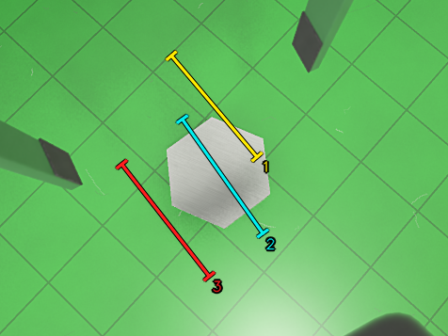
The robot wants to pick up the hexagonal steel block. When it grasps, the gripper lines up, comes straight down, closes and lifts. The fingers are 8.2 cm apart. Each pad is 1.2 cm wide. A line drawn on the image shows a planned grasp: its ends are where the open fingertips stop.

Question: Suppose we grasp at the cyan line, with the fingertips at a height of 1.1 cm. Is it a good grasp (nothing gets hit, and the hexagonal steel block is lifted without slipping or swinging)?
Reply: Yes.
